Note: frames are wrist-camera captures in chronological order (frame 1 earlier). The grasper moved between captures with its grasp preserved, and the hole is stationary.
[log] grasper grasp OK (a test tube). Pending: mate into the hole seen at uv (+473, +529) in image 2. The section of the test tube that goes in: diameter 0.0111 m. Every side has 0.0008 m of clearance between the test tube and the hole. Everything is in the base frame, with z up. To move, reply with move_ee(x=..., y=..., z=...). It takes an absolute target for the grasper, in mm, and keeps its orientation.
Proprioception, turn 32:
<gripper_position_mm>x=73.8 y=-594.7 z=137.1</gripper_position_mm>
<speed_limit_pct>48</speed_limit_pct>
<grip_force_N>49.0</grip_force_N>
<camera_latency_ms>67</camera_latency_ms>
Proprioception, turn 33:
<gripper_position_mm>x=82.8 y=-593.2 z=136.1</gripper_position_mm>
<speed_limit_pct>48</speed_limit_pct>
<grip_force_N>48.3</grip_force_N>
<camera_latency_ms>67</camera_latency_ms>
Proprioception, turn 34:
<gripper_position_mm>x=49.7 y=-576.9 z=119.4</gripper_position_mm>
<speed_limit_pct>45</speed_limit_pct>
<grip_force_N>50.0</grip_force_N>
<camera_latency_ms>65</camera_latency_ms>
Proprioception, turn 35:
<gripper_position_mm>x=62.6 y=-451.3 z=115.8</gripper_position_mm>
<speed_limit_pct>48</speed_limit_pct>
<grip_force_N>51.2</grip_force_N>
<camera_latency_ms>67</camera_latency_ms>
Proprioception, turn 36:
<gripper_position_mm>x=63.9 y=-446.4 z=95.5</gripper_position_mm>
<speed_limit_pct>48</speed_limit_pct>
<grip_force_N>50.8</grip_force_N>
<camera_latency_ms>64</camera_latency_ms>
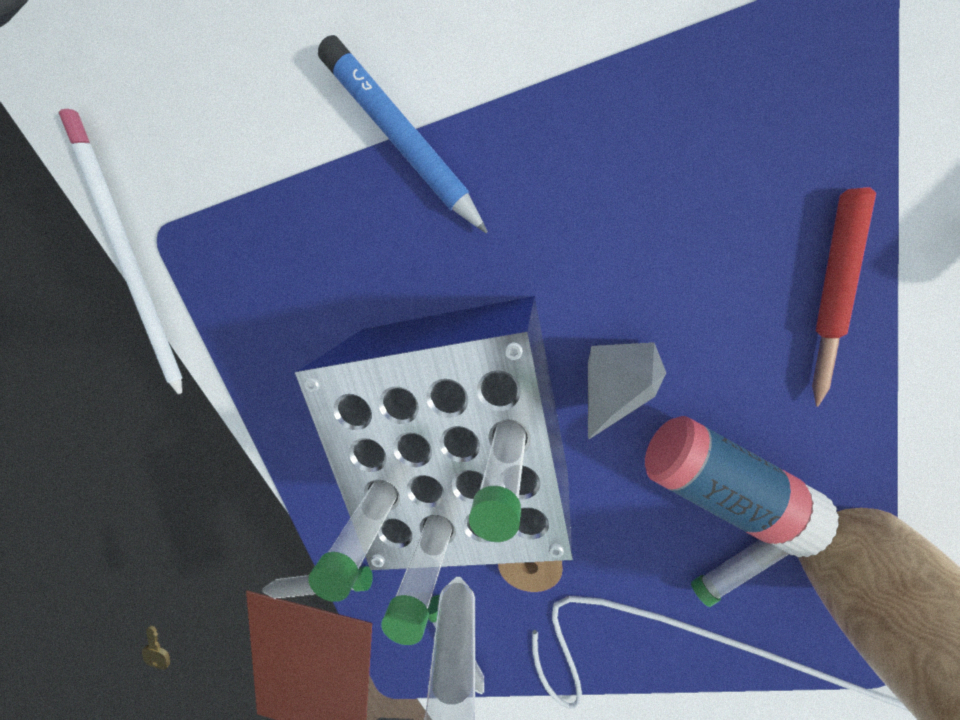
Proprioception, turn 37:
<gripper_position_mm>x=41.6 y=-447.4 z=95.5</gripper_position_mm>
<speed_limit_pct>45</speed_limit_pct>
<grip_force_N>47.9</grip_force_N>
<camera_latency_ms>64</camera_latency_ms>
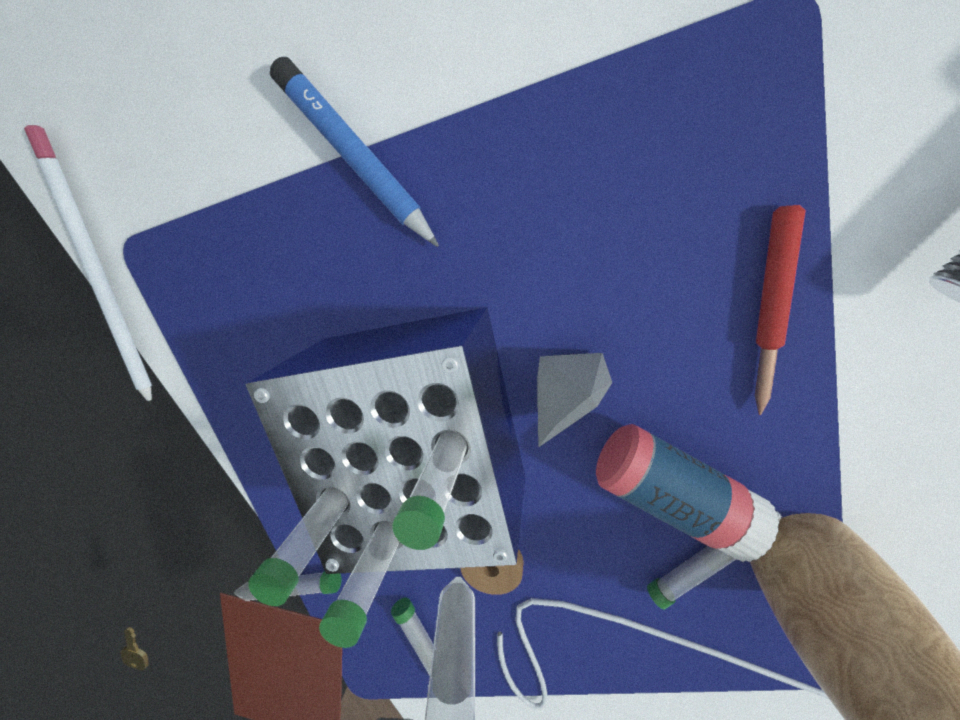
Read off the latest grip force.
47.9 N
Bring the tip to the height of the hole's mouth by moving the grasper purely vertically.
move_ee(x=41.6, y=-447.4, z=71.1)
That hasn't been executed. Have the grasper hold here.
move_ee(x=41.6, y=-447.4, z=95.5)
